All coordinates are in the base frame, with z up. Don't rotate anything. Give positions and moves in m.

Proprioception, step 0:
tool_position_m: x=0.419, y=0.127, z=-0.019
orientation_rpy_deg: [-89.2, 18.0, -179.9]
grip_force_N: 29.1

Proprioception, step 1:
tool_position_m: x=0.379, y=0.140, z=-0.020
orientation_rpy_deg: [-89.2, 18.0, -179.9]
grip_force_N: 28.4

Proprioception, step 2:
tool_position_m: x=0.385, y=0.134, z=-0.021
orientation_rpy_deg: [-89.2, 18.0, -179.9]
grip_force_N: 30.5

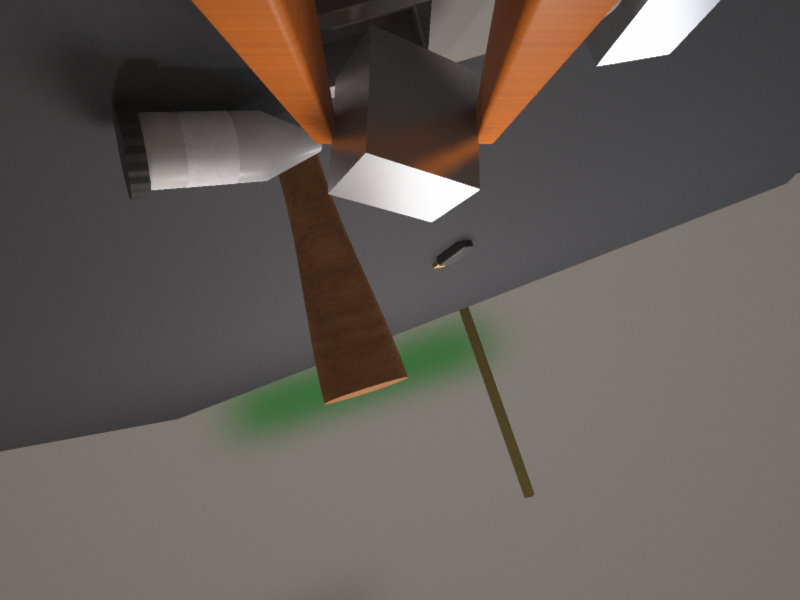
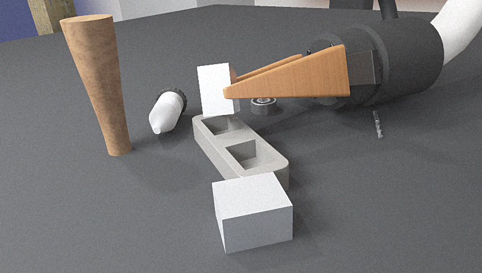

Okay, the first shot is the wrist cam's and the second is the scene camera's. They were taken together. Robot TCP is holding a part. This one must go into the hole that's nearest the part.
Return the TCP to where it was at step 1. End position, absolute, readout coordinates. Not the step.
x=0.379, y=0.140, z=-0.020
